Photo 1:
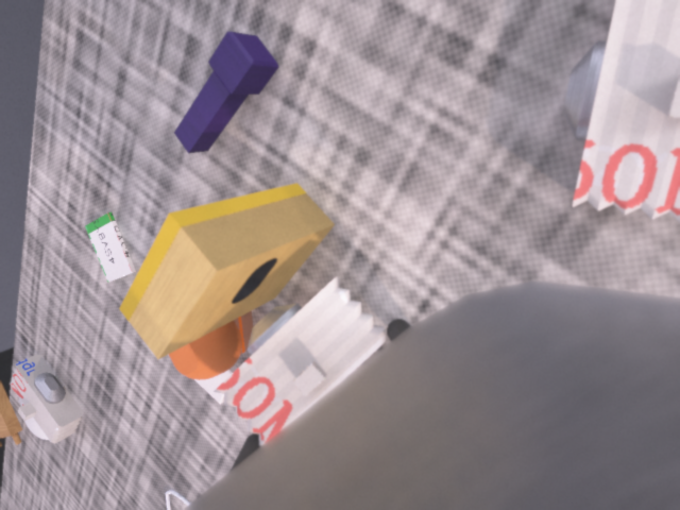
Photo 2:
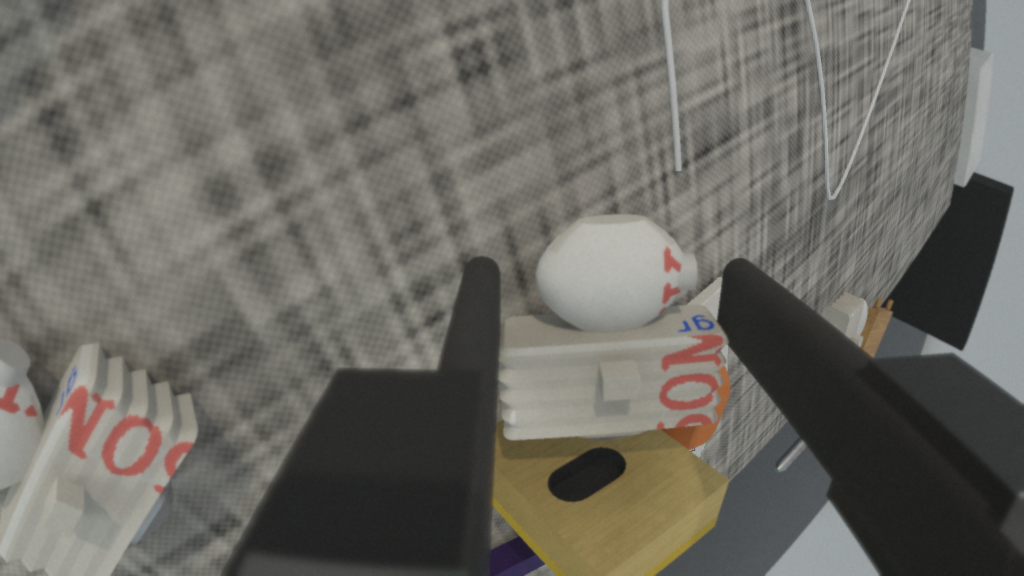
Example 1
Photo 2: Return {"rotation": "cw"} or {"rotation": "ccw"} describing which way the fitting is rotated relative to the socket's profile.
{"rotation": "cw"}
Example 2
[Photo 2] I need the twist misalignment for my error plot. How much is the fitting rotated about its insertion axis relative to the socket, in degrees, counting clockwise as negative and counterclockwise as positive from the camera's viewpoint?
-35°
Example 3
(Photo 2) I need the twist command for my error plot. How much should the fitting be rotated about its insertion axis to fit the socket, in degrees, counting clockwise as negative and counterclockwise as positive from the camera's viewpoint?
35°
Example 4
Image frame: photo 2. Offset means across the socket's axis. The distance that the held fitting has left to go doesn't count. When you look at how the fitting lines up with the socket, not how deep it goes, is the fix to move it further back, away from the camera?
No
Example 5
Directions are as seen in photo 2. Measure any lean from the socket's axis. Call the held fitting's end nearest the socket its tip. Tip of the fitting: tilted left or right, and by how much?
Right by 2°
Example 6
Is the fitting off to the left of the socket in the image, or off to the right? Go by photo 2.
It's off to the right.
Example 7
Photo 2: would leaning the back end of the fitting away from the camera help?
no
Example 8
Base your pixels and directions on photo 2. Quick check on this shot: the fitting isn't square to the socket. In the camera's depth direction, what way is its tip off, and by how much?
Toward the camera, 5°
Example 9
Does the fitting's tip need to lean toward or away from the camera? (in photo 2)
It needs to lean away from the camera.
